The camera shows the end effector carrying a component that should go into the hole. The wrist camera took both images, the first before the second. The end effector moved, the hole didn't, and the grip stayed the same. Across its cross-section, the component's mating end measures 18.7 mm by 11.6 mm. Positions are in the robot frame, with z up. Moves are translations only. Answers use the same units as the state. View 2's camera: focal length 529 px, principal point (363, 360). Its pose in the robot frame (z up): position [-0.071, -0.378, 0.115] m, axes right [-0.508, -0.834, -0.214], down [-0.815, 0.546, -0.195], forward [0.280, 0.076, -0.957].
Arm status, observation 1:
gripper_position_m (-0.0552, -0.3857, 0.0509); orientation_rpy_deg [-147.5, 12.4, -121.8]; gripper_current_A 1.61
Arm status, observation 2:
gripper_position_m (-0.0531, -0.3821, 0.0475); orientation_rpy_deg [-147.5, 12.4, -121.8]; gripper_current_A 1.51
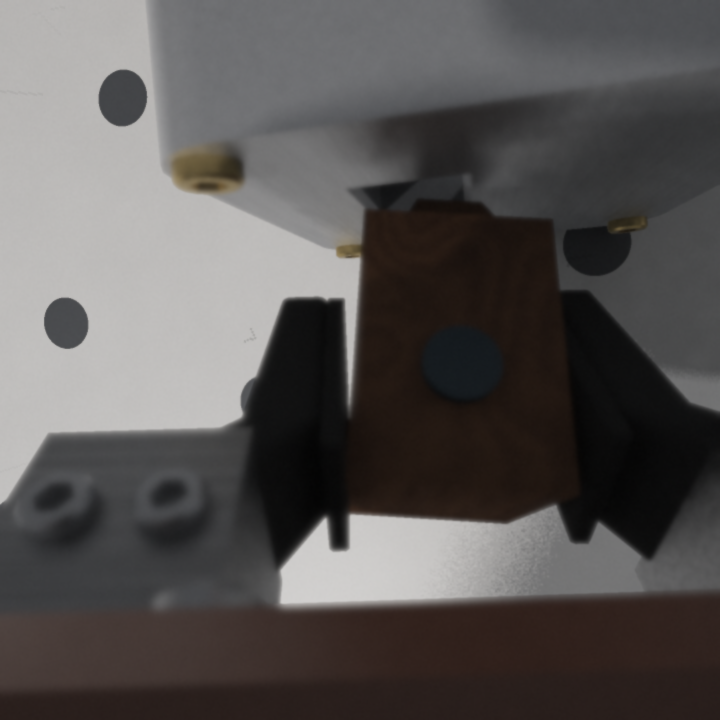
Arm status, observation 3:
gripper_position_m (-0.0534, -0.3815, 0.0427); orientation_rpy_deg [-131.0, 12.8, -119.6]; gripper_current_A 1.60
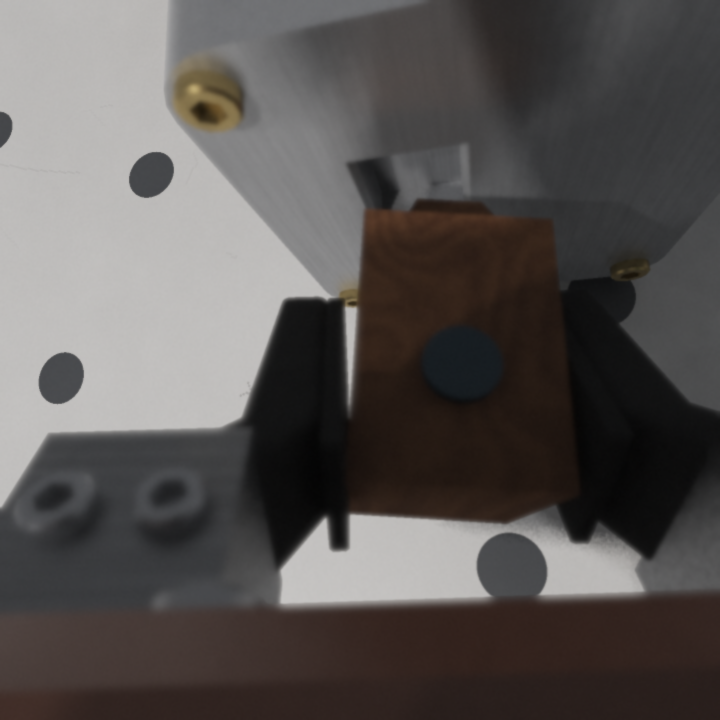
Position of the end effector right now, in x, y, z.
(-0.0534, -0.3815, 0.0427)
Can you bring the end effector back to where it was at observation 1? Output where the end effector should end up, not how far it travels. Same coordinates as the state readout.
(-0.0552, -0.3857, 0.0509)
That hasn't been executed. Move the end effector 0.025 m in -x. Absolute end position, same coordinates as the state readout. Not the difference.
(-0.0784, -0.3815, 0.0427)
